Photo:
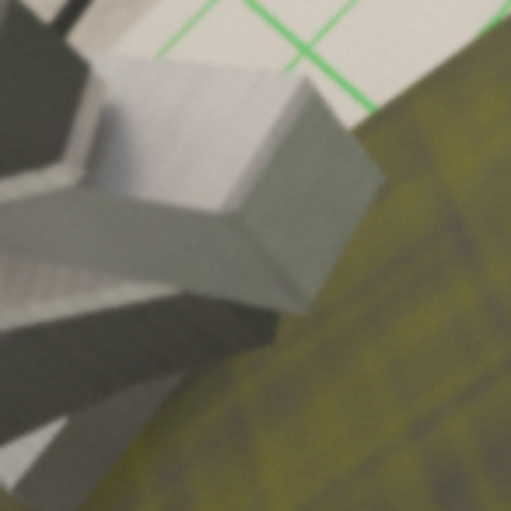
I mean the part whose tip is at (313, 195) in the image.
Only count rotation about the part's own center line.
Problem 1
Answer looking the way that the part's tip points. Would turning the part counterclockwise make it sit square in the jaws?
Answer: no

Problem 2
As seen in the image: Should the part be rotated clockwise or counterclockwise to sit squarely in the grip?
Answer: counterclockwise

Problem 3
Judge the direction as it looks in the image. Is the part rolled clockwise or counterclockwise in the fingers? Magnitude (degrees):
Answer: 6° clockwise
